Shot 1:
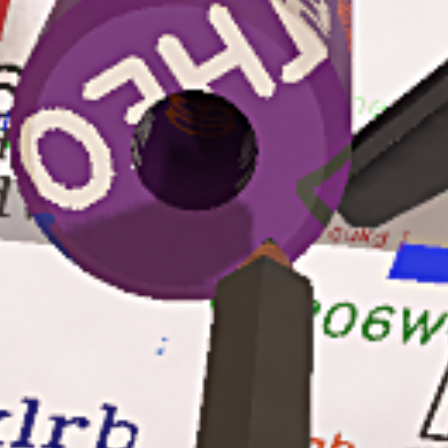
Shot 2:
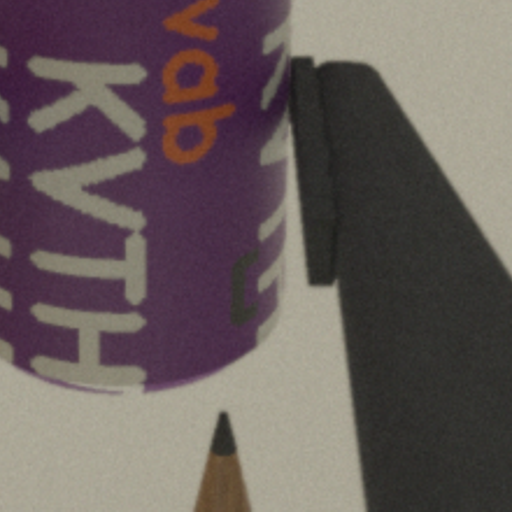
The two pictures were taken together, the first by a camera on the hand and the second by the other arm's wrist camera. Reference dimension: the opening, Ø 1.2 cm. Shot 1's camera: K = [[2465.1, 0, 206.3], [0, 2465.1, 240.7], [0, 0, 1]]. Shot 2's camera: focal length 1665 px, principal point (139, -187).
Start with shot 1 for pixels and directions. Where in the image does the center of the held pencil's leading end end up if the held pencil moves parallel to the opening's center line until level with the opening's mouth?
(273, 210)

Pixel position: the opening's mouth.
(194, 150)

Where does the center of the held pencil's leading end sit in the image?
(269, 243)

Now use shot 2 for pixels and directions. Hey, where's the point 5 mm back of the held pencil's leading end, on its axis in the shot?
(223, 456)

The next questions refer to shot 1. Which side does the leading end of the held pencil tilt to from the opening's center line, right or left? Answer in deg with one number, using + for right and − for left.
0

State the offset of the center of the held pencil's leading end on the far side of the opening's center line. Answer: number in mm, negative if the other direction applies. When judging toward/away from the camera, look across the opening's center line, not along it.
4.7

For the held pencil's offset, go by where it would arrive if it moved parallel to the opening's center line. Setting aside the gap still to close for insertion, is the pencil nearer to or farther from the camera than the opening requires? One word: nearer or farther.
farther

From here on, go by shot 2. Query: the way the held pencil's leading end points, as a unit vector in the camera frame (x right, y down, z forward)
[-0.01, -0.97, -0.24]

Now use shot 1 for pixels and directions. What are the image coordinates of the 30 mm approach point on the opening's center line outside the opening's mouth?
(172, 258)

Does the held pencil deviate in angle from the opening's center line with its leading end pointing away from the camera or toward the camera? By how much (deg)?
0 degrees

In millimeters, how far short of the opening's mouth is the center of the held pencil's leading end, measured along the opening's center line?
9.3 mm

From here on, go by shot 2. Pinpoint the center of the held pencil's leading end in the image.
(223, 413)

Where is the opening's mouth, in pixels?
(132, 320)

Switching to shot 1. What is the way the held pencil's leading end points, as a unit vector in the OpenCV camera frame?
[0.05, -0.34, 0.94]

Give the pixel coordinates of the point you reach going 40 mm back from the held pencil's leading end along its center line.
(256, 421)

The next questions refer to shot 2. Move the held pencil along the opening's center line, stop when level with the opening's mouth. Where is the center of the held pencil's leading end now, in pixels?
(225, 331)

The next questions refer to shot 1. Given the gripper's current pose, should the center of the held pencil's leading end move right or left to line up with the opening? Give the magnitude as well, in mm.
Left, 8.2 mm

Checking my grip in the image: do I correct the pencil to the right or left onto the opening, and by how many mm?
Left, 8.2 mm
